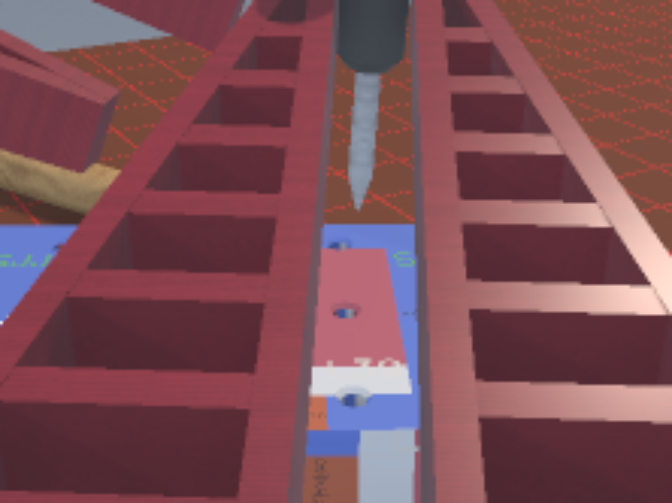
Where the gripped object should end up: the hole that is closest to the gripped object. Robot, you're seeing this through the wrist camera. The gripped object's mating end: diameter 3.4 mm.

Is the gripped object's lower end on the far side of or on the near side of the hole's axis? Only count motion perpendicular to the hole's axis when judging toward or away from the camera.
Near side

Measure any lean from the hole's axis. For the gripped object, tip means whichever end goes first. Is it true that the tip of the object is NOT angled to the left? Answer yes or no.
no
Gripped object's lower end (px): (357, 209)
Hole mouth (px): (353, 396)
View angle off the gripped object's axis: 67°
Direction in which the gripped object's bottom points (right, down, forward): [-0.07, 0.98, 0.20]
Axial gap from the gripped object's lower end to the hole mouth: 34 mm
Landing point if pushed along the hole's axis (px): (352, 425)
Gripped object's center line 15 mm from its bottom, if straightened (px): (360, 107)
